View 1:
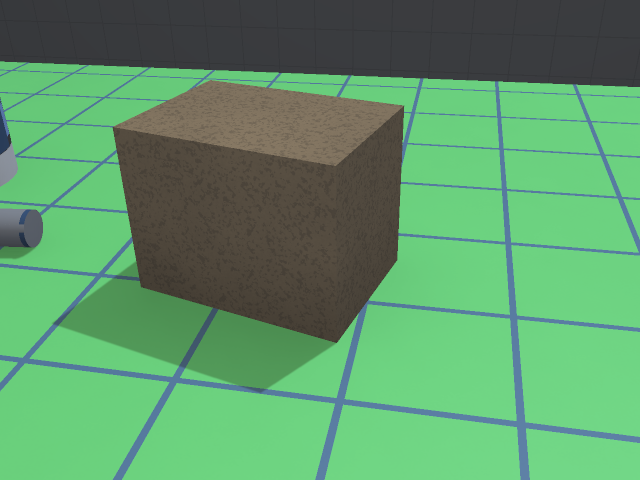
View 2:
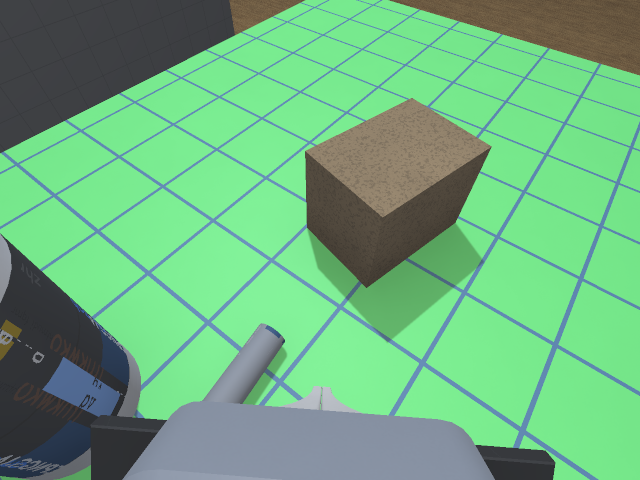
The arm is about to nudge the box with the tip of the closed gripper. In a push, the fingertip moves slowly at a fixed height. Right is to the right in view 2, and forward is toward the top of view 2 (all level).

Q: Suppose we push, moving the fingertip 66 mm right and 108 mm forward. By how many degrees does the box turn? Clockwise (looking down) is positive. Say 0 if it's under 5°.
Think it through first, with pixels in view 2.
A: The push goes from (321, 392) to (430, 204).
In view 2, it goes mostly up.
The center of mass is at (389, 191). Projected to the push's height, it's at (388, 196).
The push's line passes right of the center of mass.
Pushing up, right of the center of mass, turns it counterclockwise.
Answer: -9
